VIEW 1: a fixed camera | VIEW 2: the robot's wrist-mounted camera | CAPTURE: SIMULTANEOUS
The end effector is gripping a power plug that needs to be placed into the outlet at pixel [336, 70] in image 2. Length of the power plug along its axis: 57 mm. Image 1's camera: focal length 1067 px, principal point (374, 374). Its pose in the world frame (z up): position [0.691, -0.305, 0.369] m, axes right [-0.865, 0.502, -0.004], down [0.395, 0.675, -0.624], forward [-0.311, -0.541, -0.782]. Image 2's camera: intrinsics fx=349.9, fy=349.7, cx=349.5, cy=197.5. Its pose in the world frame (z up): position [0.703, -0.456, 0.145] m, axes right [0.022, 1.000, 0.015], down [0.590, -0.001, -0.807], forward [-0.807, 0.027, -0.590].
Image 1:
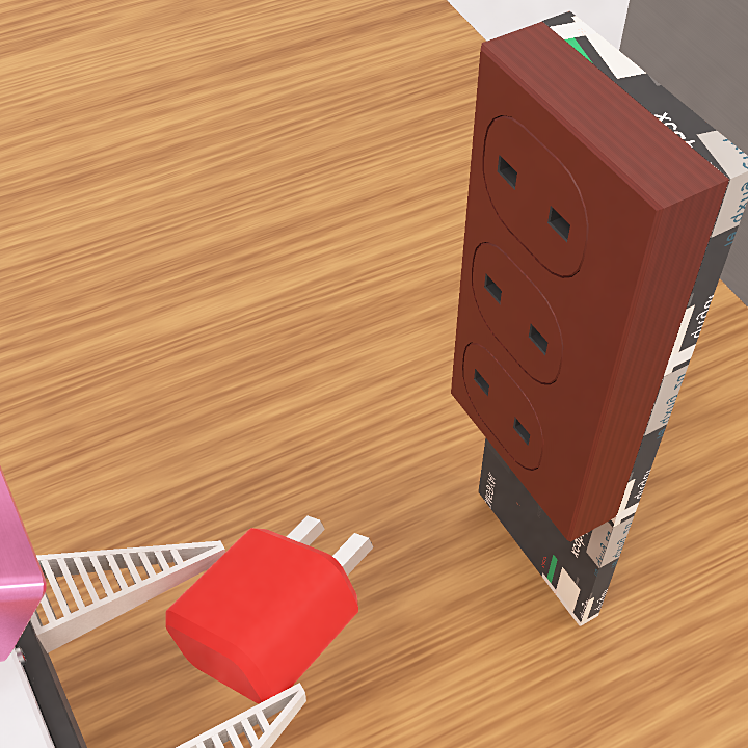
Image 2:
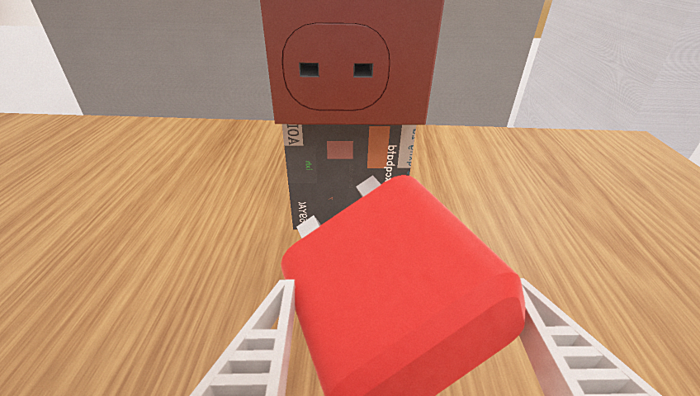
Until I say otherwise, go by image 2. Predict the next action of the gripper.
Swing the power plug's rear end 21° to the left, pivoting on its tip. Turn it 27° clockwise, as seen from its rear end. Shift the power plug 1 mm to the left and 24 mm nearer to the camera. Then slide it straight in.
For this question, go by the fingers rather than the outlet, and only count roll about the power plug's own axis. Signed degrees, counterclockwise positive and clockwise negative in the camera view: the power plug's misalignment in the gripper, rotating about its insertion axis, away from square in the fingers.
27°
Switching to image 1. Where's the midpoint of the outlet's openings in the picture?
(501, 406)
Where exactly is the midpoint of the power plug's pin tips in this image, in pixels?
(340, 530)
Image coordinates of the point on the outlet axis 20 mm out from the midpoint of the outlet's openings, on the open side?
(447, 432)
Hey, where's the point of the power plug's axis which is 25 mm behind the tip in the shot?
(287, 585)
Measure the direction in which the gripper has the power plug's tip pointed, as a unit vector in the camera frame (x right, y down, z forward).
[0.63, -0.60, 0.50]
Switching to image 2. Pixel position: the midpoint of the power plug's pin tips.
(337, 204)
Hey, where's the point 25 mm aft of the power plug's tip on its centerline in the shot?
(371, 256)
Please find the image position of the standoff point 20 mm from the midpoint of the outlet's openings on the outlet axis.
(335, 86)
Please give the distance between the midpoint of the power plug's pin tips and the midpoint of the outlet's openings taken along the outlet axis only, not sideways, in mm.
58 mm
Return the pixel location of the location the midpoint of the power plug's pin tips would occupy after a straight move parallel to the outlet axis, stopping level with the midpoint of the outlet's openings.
(338, 125)
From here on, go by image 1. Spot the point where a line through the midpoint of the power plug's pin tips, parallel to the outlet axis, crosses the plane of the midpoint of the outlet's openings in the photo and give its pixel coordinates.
(495, 451)
